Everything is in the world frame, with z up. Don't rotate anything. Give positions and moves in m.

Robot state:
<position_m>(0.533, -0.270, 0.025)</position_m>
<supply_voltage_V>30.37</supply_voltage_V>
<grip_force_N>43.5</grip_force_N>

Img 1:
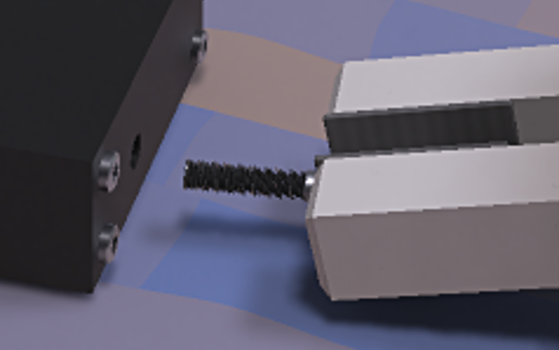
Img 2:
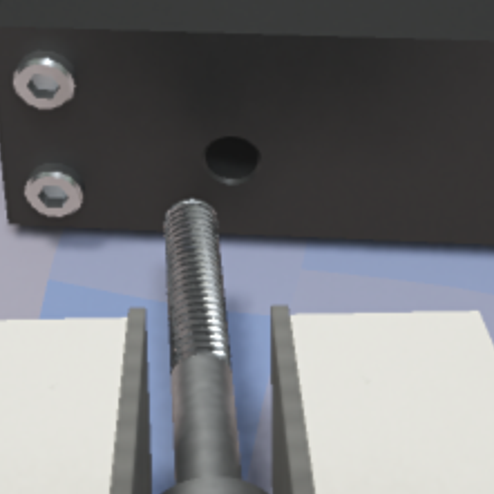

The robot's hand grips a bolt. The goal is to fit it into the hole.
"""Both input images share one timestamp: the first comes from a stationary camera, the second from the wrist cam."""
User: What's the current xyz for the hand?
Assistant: (0.533, -0.270, 0.025)
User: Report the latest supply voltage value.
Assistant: 30.37 V
